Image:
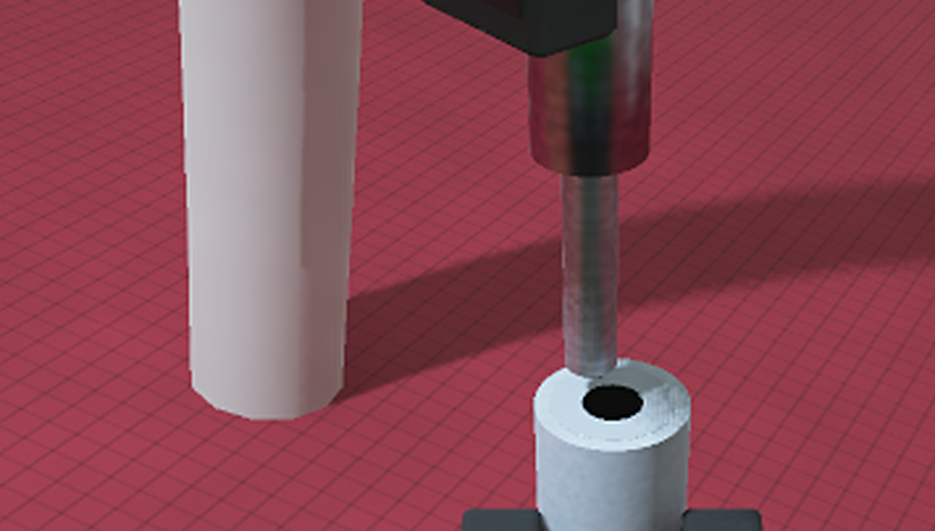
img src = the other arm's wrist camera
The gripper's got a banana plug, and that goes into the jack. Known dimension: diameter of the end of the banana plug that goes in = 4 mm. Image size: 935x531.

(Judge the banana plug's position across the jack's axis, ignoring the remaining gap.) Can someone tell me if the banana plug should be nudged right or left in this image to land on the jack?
It should be nudged right.
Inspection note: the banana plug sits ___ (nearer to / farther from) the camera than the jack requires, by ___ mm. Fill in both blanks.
Farther from, 1 mm
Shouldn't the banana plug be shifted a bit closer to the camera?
Yes
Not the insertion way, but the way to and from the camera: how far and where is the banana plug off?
1 mm too far from the camera
